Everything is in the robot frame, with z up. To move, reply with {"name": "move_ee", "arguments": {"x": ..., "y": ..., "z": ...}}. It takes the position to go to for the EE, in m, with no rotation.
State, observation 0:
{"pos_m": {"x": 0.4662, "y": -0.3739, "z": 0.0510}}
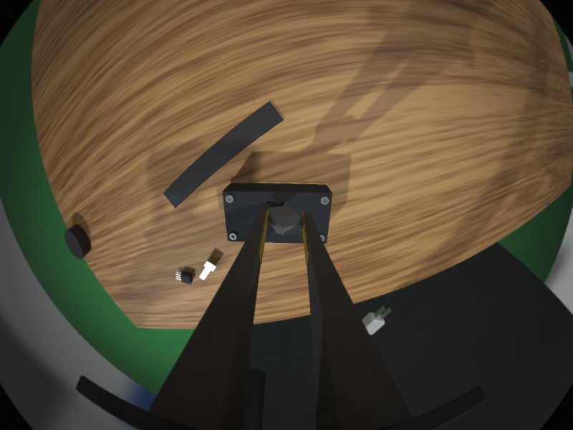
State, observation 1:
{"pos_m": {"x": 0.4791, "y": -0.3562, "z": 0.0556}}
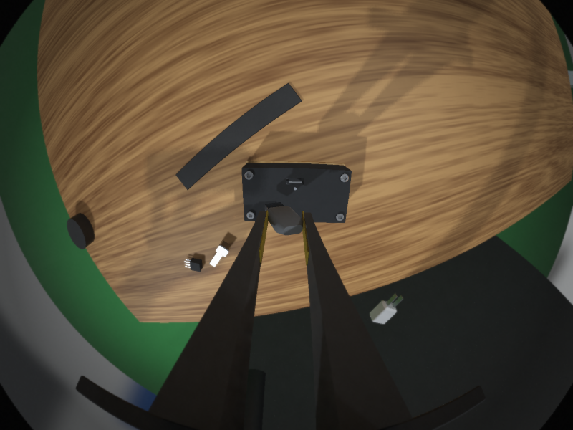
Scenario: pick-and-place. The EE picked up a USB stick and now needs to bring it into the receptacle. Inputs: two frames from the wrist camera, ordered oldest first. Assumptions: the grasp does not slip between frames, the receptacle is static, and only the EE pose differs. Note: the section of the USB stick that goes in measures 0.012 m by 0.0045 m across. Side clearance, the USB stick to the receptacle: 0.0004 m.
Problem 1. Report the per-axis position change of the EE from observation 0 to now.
{"x": 0.0129, "y": 0.0177, "z": 0.0046}
